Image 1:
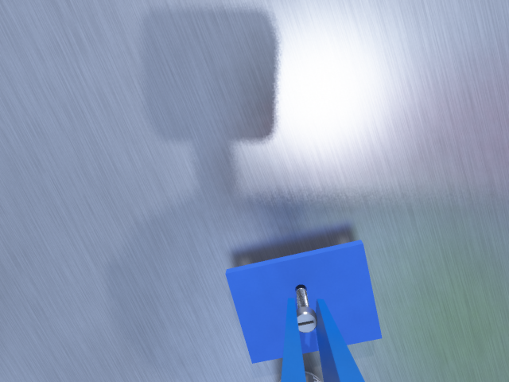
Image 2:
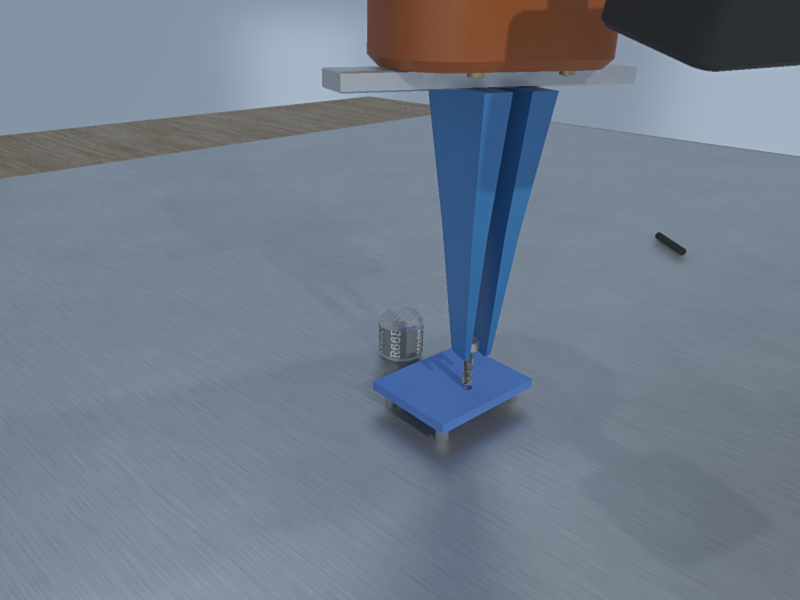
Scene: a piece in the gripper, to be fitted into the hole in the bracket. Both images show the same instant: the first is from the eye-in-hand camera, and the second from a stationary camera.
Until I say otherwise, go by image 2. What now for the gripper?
It's lined up and straight, so guide it straight in.
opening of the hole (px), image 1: (301, 289)
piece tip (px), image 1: (301, 292)
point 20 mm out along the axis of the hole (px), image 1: (305, 320)
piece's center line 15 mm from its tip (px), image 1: (304, 315)
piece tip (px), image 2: (466, 382)
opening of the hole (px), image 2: (466, 387)
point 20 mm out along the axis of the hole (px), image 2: (469, 343)
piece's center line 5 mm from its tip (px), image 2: (467, 372)
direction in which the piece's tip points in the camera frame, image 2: [-0.02, 0.92, 0.40]
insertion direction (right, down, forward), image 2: [-0.02, 0.92, 0.40]
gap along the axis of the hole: 0.002 m
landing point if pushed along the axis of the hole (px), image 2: (466, 387)
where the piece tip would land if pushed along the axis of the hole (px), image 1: (301, 289)
